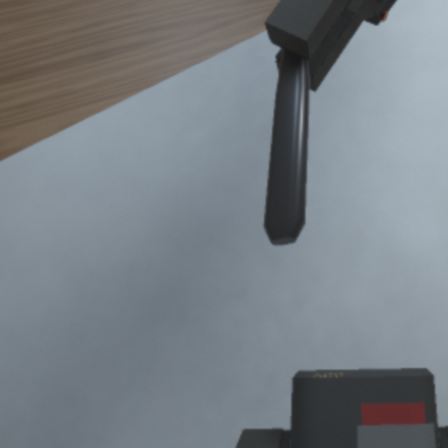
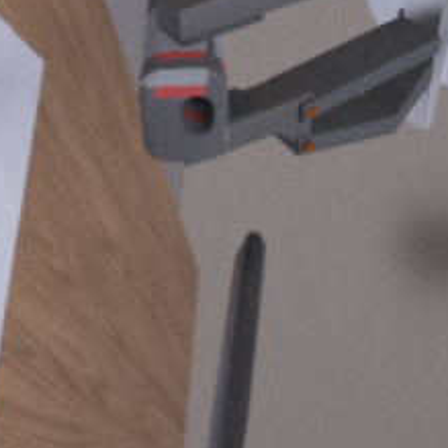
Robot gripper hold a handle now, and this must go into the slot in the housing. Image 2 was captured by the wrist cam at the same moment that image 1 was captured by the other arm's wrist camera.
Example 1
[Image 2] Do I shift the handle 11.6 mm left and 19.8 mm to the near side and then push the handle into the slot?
Not yet. Swing the handle's back end 10.9 degrees right, pivoting on its leading end. Roll it 21.8 degrees counterclockwise, as seen from its back end. Then make that move, and guide it straight in.
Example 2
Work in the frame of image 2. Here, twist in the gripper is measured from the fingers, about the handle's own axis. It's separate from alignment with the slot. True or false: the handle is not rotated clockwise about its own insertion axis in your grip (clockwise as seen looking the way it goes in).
False
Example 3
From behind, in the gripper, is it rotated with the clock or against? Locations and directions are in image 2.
with
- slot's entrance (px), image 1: (369, 369)
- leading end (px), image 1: (283, 241)
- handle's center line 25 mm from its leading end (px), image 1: (289, 149)
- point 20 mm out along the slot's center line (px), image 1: (366, 275)
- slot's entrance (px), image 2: (197, 115)
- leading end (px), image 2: (252, 239)
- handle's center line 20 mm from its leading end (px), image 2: (243, 309)
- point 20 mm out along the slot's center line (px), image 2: (199, 166)
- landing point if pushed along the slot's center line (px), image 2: (244, 168)
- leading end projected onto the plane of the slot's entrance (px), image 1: (277, 370)
